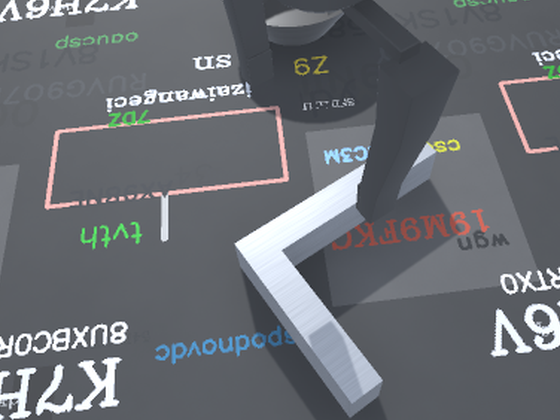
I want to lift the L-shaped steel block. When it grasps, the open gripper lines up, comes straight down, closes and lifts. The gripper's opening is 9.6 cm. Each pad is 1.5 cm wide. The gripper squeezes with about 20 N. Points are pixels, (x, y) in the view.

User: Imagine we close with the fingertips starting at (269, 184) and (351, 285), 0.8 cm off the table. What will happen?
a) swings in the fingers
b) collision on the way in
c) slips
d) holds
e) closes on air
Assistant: d
